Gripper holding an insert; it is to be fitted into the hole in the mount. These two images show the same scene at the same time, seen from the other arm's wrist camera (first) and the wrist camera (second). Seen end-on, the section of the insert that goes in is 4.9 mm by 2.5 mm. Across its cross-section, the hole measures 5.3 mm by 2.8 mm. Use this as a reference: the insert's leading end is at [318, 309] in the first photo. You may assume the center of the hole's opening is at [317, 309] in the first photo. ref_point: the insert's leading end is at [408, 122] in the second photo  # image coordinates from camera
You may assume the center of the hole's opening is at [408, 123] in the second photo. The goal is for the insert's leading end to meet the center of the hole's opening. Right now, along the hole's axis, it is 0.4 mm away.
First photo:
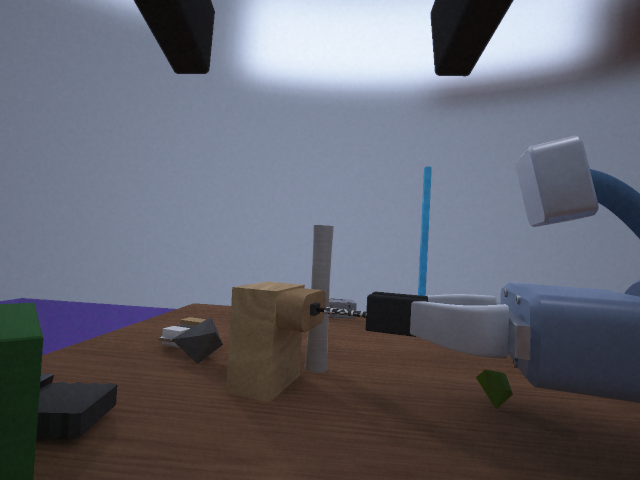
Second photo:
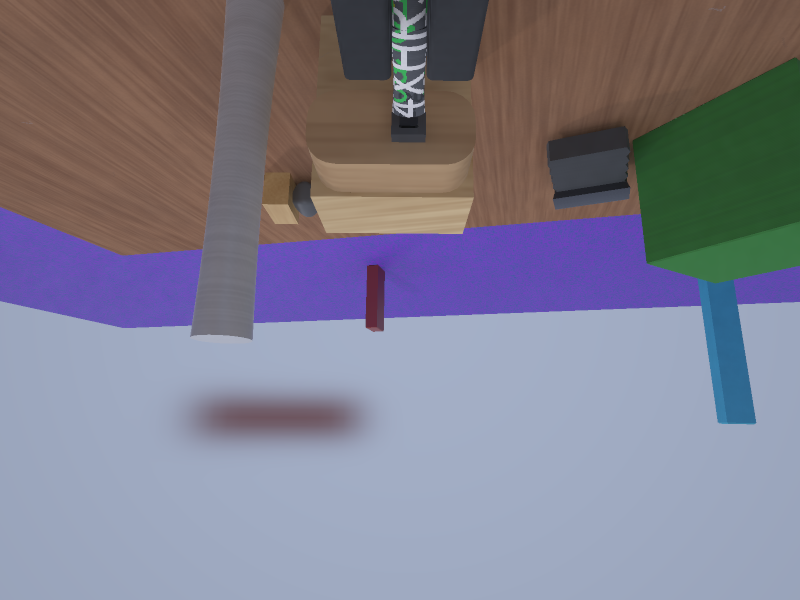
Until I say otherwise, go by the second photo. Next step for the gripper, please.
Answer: It's lined up and straight, so push it straight in.
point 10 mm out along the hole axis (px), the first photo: [332, 311]
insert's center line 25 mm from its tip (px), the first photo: [356, 313]
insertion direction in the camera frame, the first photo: [-0.95, -0.04, 0.31]
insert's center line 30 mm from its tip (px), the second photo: [409, 36]
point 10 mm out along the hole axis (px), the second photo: [408, 99]
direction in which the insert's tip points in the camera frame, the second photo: [0.00, 0.24, 0.97]
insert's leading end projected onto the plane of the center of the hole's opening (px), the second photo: [408, 123]
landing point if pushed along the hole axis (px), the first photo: [317, 309]
